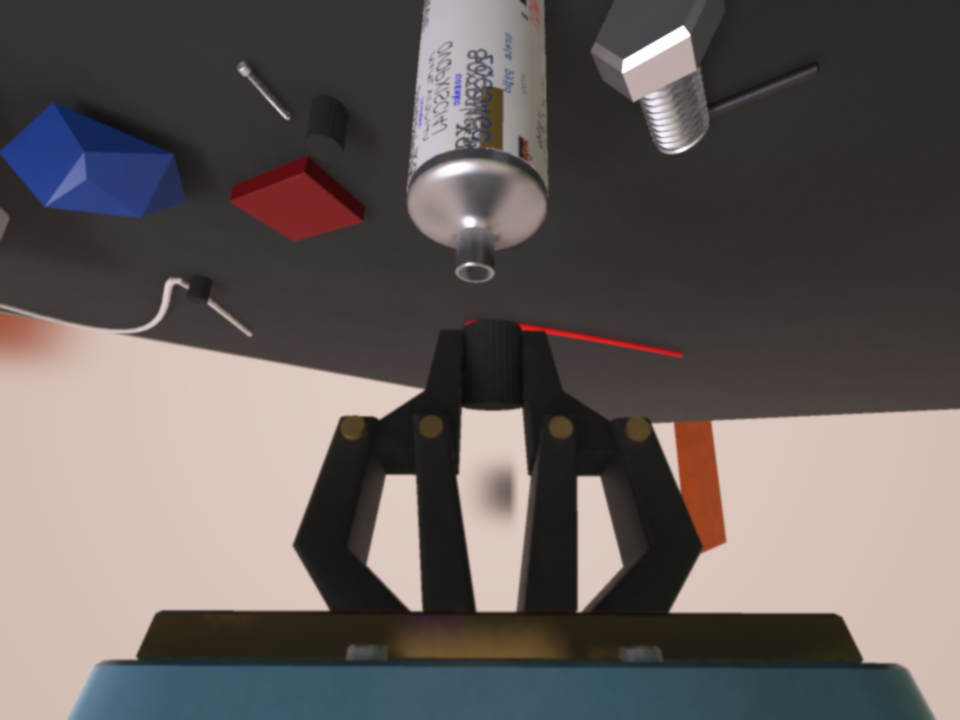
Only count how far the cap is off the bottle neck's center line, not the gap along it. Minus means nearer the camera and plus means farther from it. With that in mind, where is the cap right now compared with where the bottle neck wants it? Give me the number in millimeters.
+1 mm
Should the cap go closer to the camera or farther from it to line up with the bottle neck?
Closer
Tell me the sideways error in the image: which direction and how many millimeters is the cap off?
Right, 5 mm
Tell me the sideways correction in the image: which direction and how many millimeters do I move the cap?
Left, 5 mm
